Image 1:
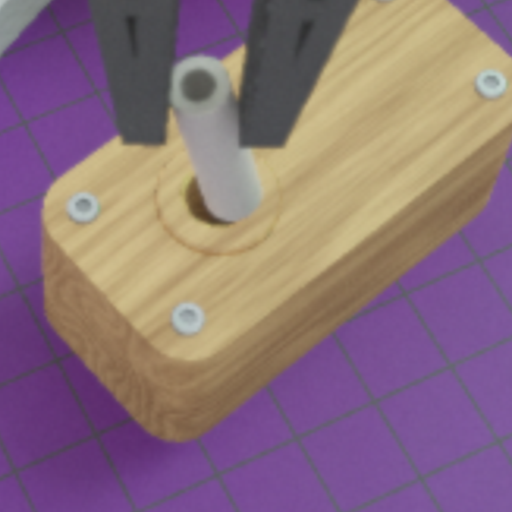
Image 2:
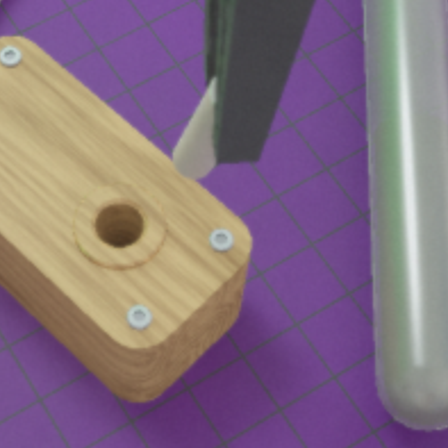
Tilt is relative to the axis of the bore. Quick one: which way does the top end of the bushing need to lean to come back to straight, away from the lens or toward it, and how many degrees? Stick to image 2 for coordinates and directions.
Away from the lens, 11°
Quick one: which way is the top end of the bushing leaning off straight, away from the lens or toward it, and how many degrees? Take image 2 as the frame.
Toward the lens, 11°
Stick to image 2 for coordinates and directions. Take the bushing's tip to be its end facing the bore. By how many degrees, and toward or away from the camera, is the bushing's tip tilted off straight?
11 degrees, away from the camera.
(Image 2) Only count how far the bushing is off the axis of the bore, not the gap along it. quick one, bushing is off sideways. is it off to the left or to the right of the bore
to the right
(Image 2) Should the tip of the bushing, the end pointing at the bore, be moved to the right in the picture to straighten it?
Yes
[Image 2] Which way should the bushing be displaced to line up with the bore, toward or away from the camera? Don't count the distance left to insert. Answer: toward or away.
toward
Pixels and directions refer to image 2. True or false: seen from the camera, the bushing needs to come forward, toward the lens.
True
